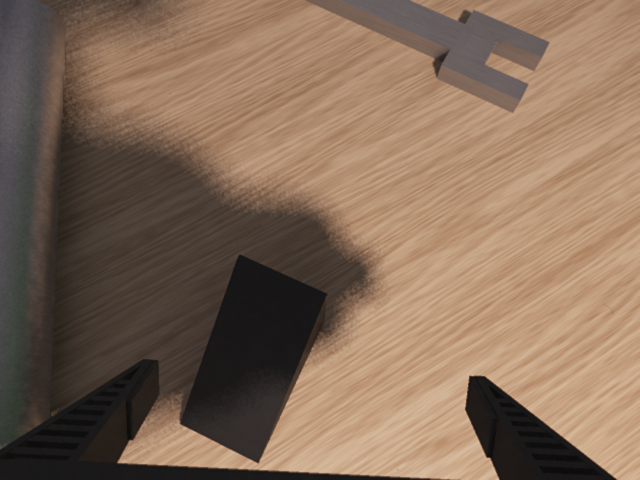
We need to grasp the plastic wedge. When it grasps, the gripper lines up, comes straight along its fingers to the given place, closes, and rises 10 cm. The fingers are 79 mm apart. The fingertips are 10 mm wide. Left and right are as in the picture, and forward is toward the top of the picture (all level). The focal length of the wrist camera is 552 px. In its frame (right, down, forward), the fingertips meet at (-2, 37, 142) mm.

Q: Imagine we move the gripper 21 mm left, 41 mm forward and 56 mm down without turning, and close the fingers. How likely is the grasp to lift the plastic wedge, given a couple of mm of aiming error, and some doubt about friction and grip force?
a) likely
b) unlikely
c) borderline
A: a

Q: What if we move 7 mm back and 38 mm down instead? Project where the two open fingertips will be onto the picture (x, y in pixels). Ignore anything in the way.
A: (187, 415) and (436, 427)

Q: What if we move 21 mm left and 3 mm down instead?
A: (82, 378) and (383, 393)

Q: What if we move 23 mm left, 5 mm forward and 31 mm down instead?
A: (112, 372) and (365, 385)

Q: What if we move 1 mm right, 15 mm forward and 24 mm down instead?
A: (186, 336) and (444, 348)
